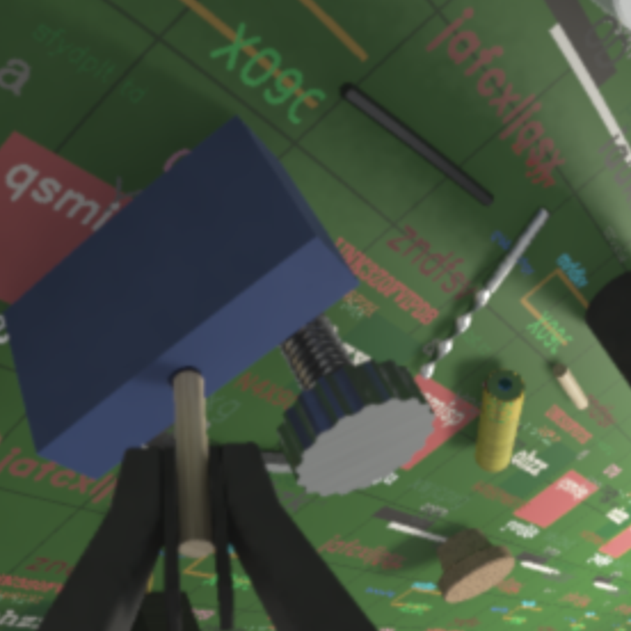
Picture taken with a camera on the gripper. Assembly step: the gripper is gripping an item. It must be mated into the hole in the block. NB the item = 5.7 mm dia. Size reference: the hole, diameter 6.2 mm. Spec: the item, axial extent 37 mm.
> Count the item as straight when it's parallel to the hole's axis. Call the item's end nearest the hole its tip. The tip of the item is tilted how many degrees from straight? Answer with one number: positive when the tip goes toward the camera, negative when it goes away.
-7°
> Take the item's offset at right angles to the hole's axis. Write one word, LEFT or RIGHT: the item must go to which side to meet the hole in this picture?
LEFT
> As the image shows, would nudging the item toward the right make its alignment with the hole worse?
Yes
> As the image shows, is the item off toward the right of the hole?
Yes
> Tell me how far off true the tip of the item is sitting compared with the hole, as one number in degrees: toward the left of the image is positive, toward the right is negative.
-15°
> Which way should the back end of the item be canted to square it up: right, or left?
It should be canted right.
